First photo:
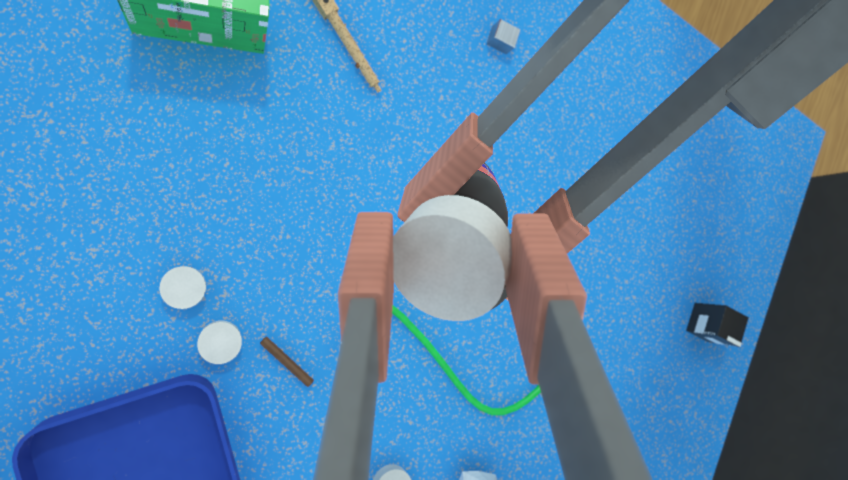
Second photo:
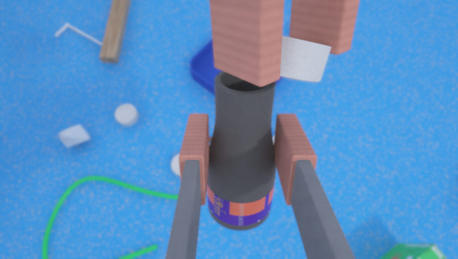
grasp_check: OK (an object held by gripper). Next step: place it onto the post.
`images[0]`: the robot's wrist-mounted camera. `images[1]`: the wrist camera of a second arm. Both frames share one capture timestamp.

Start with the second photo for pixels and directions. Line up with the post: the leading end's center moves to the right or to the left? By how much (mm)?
12 mm left

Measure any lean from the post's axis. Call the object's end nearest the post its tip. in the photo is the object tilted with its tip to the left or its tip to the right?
left

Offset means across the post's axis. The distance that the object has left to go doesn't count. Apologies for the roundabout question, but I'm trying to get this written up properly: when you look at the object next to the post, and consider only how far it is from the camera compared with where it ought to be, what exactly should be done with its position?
Move it farther from the camera

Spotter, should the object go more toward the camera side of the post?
No

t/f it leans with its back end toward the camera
false

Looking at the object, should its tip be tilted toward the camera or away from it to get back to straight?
away
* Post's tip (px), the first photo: (471, 278)
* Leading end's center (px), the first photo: (458, 247)
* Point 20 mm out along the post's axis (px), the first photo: (479, 319)
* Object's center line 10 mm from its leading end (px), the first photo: (445, 268)
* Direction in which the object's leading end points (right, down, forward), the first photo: [0.35, -0.46, 0.82]
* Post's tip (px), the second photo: (245, 79)
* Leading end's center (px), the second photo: (278, 71)
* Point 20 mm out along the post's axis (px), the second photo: (247, 23)
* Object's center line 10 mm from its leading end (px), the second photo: (286, 40)
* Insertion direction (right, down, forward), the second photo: [0.00, 0.80, 0.60]
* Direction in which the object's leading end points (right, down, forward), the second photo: [-0.20, 0.93, 0.32]
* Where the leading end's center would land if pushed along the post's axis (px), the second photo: (276, 87)
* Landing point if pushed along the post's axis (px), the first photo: (456, 237)
